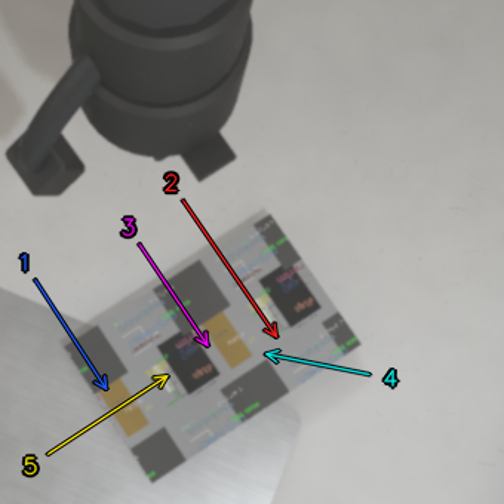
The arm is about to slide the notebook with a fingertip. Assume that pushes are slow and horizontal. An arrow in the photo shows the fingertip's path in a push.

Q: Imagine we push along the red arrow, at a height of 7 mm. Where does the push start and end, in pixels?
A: From [182, 200] to [276, 336]

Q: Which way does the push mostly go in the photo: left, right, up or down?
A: down

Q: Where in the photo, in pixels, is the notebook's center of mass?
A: [211, 346]

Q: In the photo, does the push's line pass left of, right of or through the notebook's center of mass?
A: Right of it

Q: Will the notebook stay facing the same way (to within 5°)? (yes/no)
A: no
